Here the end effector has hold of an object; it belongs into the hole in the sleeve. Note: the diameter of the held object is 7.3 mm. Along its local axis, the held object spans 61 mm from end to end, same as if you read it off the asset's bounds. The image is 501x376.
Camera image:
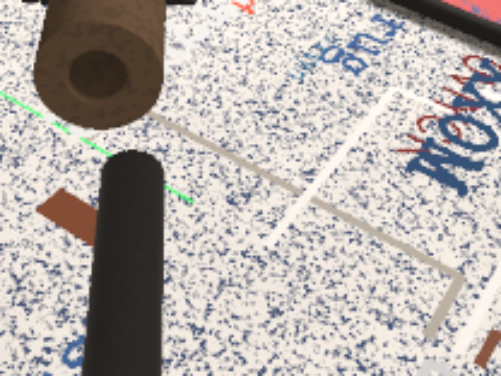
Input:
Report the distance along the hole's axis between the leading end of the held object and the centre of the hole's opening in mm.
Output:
17 mm
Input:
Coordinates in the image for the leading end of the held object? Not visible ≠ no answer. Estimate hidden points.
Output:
x=133, y=168
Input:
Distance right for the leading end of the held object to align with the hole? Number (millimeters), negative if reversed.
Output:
-5
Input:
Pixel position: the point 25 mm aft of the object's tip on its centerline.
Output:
x=122, y=358
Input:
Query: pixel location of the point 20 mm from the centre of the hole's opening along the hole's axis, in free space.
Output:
x=83, y=189
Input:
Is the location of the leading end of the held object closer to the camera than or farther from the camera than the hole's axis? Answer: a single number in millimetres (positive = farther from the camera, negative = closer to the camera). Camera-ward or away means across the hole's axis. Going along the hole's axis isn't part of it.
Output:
-1
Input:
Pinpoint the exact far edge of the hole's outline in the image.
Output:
x=96, y=100
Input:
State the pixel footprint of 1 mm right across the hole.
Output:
7.7
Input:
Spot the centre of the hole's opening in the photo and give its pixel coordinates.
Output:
x=98, y=77
